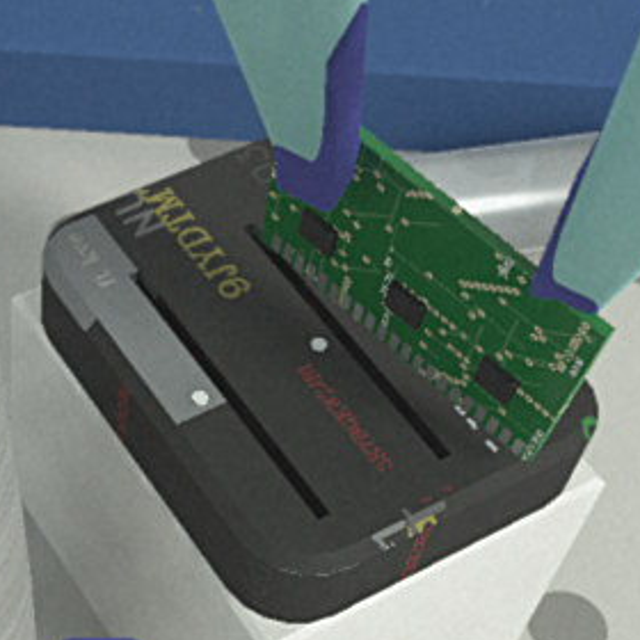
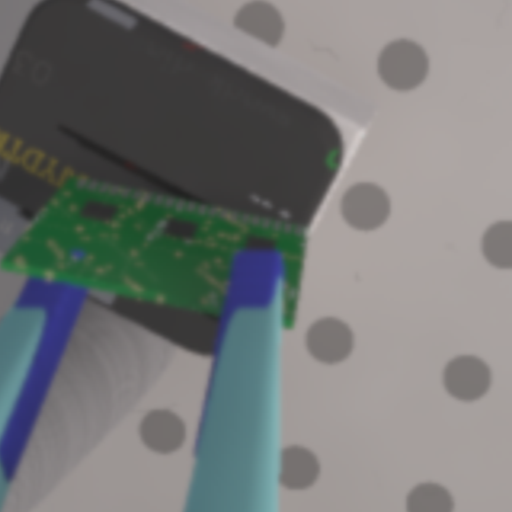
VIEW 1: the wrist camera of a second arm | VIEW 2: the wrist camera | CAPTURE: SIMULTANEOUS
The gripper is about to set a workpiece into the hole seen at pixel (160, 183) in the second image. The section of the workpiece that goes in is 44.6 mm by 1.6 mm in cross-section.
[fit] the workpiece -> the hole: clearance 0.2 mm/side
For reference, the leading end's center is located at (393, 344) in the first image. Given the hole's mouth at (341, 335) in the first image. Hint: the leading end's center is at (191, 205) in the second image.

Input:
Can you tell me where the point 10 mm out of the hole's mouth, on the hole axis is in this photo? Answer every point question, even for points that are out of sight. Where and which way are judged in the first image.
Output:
(355, 284)

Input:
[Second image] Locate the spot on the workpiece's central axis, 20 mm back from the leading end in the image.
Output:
(168, 254)

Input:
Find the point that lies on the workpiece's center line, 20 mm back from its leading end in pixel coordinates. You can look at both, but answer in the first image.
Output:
(422, 265)

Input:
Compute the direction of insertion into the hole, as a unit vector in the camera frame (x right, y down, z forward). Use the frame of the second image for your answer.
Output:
[0.06, -0.16, 0.99]

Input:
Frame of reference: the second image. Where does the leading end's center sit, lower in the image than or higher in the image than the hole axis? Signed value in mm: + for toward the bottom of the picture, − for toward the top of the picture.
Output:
3

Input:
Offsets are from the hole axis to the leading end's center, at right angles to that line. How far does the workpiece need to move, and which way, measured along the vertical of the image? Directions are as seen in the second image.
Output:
3 mm toward the top

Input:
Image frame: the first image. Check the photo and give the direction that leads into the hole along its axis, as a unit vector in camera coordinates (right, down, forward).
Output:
[-0.02, 0.56, 0.83]

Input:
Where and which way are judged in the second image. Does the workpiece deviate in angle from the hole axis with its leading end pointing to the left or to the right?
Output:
left

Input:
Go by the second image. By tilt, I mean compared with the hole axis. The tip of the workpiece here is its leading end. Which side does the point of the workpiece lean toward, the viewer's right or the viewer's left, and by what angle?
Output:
The viewer's left, 3.7°

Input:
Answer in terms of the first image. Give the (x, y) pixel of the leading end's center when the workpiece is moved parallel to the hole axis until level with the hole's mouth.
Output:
(383, 374)

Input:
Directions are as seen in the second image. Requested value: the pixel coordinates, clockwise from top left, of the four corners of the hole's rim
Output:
(59, 123), (266, 234), (261, 242), (54, 131)

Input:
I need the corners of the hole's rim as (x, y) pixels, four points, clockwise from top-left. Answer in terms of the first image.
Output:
(242, 227), (254, 222), (451, 454), (439, 460)

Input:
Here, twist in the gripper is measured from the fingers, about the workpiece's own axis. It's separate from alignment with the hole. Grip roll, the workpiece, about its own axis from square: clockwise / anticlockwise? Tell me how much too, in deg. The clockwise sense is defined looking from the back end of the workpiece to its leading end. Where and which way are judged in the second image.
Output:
13.8 deg clockwise

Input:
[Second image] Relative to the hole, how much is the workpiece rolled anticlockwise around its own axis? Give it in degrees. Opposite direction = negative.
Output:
14.1

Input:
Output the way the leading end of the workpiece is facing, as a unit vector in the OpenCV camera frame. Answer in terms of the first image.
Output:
[0.04, 0.37, 0.93]

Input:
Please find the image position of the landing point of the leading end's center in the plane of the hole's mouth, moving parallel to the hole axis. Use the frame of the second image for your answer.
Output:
(199, 198)

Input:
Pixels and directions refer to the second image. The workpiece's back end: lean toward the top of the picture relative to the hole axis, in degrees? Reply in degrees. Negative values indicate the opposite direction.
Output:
-12.0

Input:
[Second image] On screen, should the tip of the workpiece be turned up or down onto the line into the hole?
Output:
down
